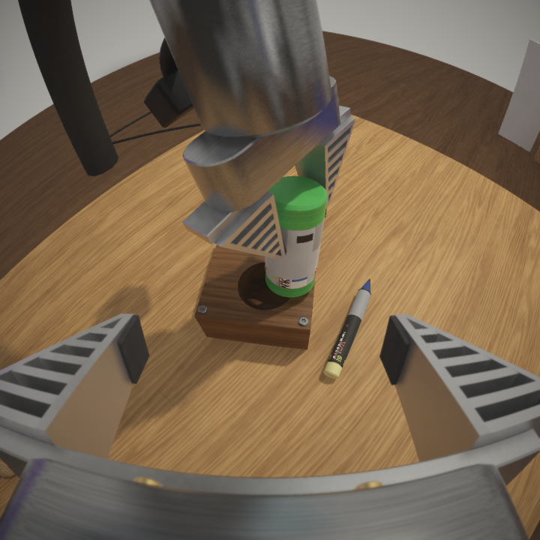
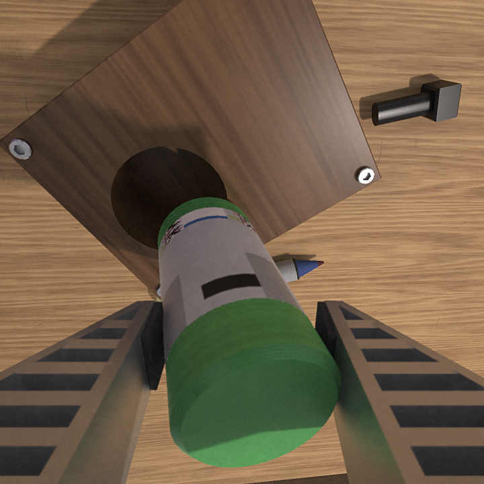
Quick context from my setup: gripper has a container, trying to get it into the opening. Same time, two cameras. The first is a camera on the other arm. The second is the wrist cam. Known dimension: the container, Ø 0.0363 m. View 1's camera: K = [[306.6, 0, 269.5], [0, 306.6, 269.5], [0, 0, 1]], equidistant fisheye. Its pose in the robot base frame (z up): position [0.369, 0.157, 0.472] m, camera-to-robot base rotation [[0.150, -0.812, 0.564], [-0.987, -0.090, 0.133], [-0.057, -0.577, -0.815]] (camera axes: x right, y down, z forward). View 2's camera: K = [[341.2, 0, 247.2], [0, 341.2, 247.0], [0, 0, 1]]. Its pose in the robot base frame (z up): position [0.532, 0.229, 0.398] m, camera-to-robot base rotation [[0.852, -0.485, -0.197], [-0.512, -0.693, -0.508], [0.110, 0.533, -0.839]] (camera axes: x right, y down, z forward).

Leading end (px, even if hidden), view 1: (289, 279)
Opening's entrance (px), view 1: (265, 284)
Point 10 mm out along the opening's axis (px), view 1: (264, 277)
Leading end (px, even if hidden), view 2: (205, 239)
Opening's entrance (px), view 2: (170, 203)
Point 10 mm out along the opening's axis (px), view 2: (168, 215)
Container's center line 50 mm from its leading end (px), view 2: (233, 326)
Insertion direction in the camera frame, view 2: [-0.11, -0.53, 0.84]
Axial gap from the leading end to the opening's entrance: 4.8 mm
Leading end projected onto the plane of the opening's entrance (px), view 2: (205, 233)
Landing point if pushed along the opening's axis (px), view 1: (290, 283)

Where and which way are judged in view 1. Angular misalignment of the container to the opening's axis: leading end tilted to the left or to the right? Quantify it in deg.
Left, 4 degrees

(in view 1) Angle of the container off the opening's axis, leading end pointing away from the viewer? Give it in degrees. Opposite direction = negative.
-8

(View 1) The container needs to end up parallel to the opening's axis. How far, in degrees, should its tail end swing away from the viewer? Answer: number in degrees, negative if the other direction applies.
-8

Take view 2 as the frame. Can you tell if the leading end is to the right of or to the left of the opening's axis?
Right

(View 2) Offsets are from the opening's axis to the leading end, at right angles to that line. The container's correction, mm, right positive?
-14.1 mm
